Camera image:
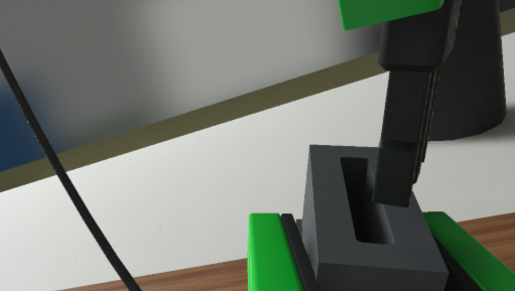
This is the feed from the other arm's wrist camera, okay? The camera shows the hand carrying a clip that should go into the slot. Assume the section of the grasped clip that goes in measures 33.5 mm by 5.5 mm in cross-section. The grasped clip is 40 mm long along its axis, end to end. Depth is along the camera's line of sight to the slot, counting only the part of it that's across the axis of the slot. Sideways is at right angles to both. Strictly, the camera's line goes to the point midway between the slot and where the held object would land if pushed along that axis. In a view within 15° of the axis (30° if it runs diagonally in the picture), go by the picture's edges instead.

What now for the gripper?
Swing the clip's tail end 2° to the right and 8° nearer to the camera, pivoting on its leading end. Turn it 18° anticlockwise, as seen from its tail end. Shift the clip 6.1 mm to the left and 0.8 mm further from the camera. Then guide it straight in.
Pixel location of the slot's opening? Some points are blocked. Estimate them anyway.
(363, 193)
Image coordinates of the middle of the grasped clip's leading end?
(401, 177)
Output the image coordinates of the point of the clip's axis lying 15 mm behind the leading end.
(414, 96)
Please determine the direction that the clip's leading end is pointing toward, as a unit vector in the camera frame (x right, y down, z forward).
[0.01, 0.93, 0.37]
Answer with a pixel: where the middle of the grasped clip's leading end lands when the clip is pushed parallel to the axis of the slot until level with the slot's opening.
(396, 201)
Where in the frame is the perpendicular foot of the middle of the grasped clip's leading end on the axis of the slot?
(367, 171)
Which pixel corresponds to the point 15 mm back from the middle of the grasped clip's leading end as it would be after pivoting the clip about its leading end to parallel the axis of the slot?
(417, 99)
